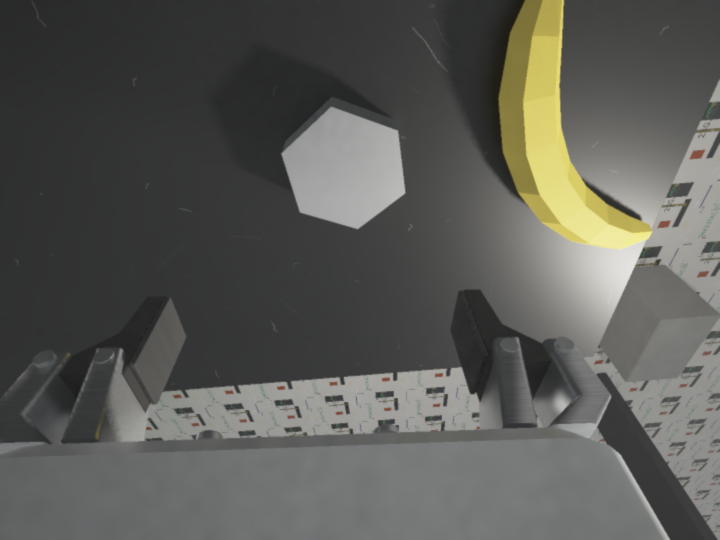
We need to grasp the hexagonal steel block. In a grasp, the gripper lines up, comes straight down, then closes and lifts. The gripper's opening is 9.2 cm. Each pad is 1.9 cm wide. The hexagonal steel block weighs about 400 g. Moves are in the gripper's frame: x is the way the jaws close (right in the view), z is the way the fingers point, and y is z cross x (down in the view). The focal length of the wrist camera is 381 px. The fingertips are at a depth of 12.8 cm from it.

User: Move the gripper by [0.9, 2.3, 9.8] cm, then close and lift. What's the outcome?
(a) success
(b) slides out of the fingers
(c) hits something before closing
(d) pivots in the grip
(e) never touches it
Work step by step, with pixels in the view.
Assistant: Open fingertips: [264, 224] and [423, 222]
Their height above the table: 0.9 cm
Way in: clear.
The fingers overlap it by 0.9 cm from their tips.
They meet a corner or a slope.
That's too steep for friction to hold.
Answer: b
